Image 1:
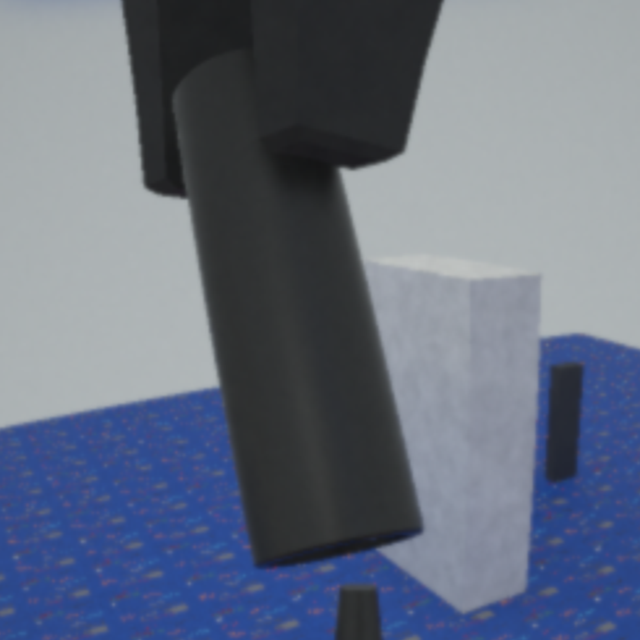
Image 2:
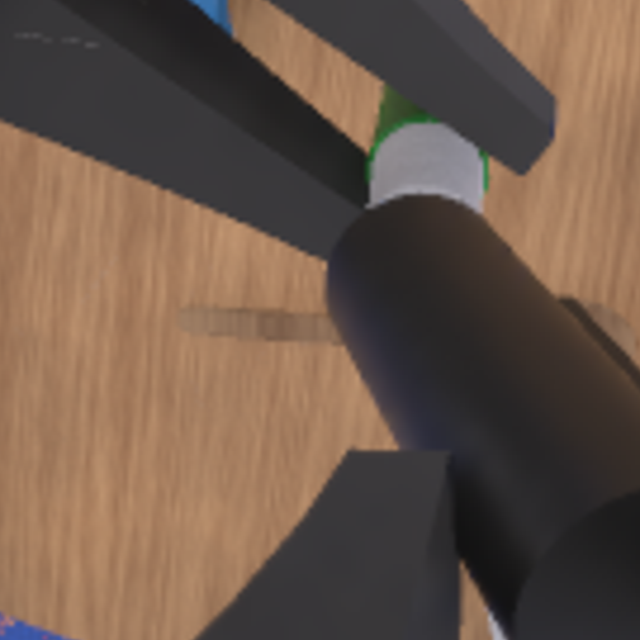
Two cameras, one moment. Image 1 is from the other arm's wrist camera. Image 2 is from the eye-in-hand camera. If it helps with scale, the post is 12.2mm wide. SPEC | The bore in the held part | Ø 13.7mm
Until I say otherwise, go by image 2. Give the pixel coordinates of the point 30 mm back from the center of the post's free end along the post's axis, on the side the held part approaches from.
(401, 458)
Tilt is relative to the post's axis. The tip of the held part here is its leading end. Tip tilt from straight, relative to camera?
4° away from the camera.
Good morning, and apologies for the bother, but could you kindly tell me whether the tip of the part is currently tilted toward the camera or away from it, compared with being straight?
Away
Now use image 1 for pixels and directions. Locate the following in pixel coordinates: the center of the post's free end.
(358, 586)
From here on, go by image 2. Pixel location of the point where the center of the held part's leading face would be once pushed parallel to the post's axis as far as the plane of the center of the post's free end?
(416, 263)
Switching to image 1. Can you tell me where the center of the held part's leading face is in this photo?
(340, 551)
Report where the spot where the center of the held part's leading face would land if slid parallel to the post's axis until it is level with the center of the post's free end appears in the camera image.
(340, 589)
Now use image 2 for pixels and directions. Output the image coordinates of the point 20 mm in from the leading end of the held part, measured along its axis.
(483, 378)
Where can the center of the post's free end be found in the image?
(417, 284)
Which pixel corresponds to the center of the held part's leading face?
(414, 279)
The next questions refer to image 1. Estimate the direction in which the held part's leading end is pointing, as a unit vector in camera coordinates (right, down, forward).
[0.21, 0.97, -0.13]
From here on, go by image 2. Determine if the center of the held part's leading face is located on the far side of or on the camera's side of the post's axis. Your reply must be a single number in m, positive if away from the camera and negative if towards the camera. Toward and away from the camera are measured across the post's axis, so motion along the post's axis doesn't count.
-0.0021
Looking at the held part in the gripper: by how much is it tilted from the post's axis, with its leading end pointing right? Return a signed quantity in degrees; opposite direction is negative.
-17
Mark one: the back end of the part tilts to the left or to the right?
right
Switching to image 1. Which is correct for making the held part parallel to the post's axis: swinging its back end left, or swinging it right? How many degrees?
12° right
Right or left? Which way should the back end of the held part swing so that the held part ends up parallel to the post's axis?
right
